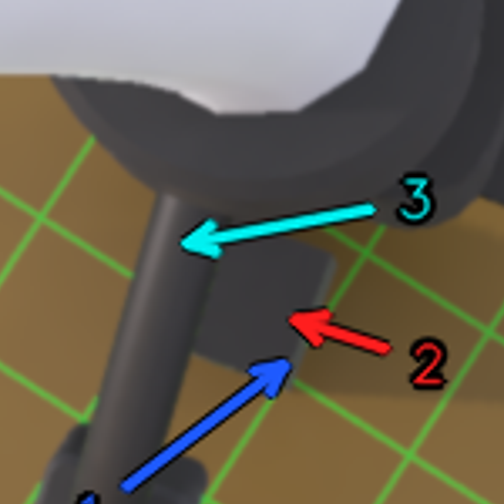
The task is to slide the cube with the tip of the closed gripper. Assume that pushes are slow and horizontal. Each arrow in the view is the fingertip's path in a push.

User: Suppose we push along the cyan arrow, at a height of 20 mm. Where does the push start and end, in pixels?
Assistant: From (369, 209) to (187, 243)

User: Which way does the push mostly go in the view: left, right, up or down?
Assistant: left

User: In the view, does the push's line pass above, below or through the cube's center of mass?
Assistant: Above it

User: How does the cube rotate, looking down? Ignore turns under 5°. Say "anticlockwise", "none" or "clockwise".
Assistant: anticlockwise
